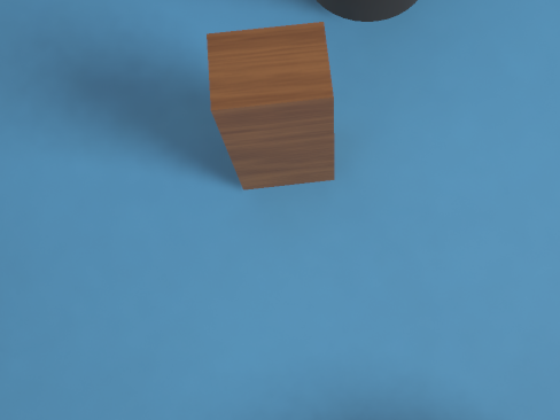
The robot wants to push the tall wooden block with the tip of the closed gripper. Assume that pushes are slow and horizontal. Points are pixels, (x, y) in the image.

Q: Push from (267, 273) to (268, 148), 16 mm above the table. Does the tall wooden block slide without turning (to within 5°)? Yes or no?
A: No
